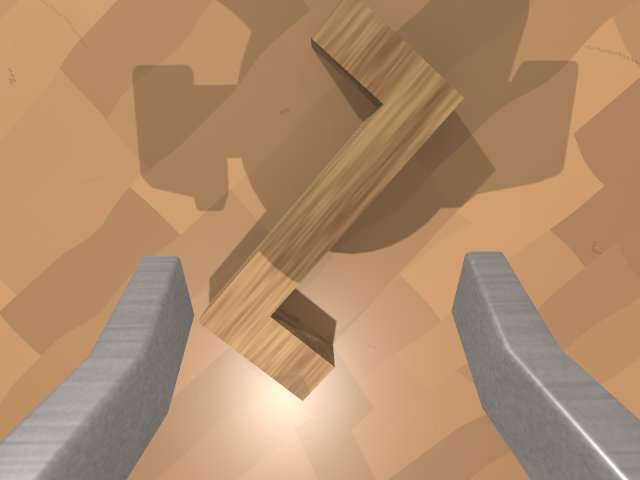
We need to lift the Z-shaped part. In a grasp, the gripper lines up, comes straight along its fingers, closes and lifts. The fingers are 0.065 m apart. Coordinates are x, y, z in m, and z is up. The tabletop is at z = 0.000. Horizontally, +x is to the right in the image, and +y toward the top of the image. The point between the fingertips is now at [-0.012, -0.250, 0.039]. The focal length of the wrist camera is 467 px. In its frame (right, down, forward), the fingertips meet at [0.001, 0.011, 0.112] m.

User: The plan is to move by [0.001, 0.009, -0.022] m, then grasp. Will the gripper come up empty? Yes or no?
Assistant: Yes

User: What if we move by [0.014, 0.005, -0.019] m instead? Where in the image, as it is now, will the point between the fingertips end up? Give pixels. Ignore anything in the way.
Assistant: [373, 246]

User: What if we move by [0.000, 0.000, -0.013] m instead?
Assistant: [322, 270]

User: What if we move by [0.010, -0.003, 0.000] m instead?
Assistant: [363, 297]

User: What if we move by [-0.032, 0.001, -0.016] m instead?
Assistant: [205, 265]
